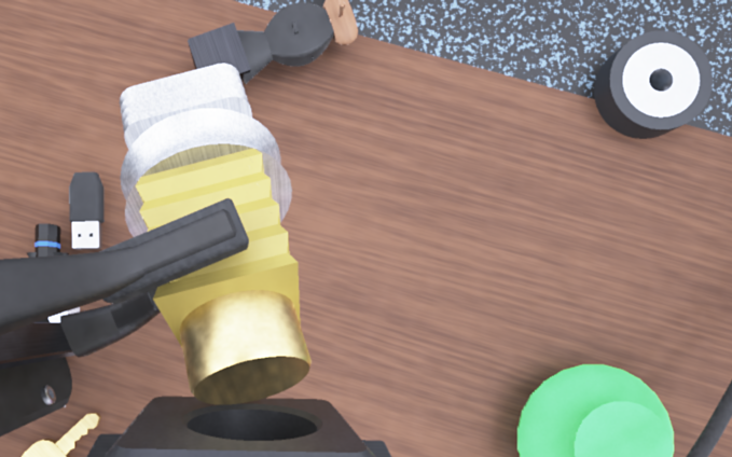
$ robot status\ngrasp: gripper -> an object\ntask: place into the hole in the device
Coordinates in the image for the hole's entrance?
[252, 419]
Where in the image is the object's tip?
[252, 382]
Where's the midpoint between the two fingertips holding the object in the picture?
[240, 245]
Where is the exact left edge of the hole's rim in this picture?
[187, 417]
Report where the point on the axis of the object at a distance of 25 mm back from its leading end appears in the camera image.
[226, 276]
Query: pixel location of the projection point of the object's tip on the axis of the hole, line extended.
[252, 385]
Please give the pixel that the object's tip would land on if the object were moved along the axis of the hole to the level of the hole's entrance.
[251, 415]
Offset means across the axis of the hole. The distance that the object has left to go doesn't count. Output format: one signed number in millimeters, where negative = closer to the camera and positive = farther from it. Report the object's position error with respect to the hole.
3.0
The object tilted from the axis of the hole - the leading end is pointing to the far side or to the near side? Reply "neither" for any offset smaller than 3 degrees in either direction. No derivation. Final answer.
near side
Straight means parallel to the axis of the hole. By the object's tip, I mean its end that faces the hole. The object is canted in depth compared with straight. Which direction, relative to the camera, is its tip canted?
Toward the camera
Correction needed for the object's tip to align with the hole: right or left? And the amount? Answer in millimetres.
right, 0.1 mm
